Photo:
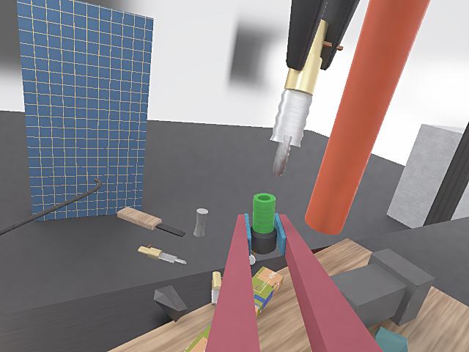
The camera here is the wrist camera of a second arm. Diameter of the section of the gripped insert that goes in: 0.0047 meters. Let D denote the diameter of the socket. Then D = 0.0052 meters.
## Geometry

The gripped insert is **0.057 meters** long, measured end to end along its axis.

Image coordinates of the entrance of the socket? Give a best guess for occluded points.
[264, 197]
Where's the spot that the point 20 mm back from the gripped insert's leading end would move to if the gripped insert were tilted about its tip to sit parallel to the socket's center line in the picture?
[279, 124]
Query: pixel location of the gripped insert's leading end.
[276, 176]
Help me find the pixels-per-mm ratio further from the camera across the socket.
1.0
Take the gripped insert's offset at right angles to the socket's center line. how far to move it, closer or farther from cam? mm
farther, 3.3 mm
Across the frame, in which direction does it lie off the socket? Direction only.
right
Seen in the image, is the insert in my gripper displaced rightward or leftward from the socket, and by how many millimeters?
Rightward, 4.4 mm
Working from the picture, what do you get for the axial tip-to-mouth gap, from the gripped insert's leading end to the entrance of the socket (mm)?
10.4
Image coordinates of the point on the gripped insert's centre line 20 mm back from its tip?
[289, 124]
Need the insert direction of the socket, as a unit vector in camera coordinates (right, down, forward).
[0.00, 0.94, 0.35]
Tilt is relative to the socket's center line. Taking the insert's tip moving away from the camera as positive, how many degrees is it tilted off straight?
-15°
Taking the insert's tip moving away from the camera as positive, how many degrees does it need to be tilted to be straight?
15°
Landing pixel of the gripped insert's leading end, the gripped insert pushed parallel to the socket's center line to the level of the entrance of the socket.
[275, 201]
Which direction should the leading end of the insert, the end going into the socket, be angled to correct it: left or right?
right
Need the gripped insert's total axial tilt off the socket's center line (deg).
19
